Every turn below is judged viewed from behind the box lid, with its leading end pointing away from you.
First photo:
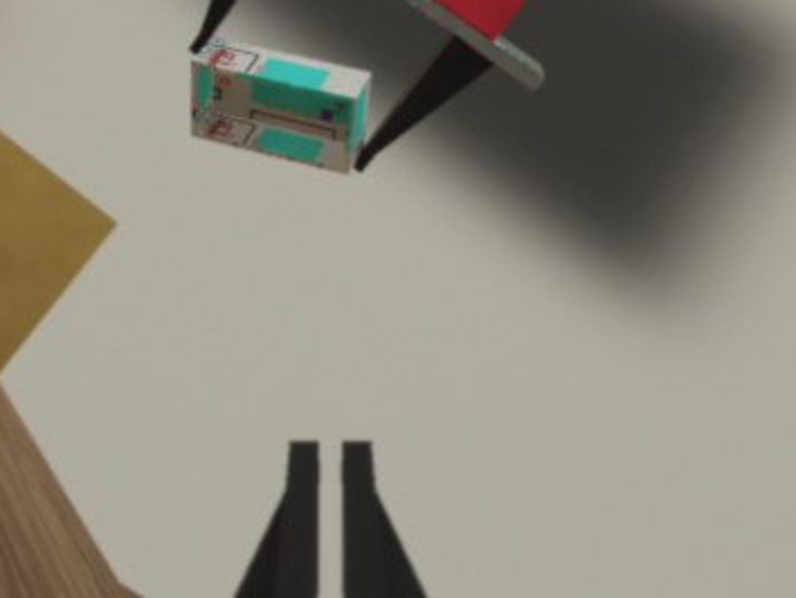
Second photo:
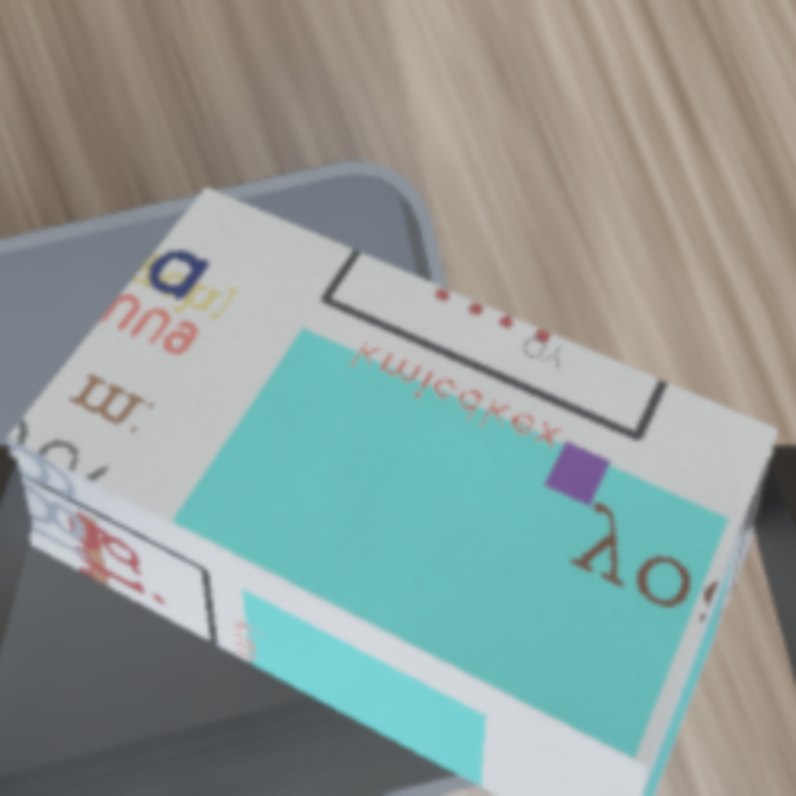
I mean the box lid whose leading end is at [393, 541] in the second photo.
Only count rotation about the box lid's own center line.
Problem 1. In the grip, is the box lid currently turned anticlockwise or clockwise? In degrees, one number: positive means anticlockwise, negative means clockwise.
-28
